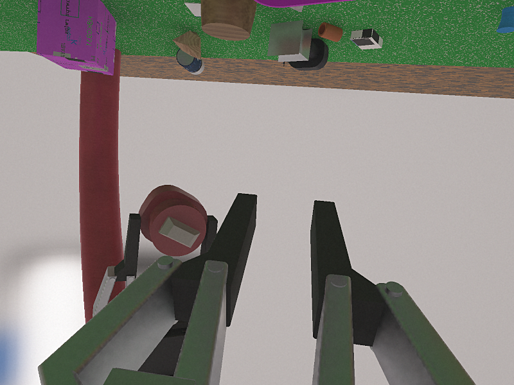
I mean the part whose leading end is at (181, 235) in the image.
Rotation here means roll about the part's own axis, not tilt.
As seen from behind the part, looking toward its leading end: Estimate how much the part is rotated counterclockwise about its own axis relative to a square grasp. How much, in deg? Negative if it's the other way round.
26
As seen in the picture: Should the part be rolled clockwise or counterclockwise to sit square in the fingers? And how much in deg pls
Counterclockwise, 26 deg
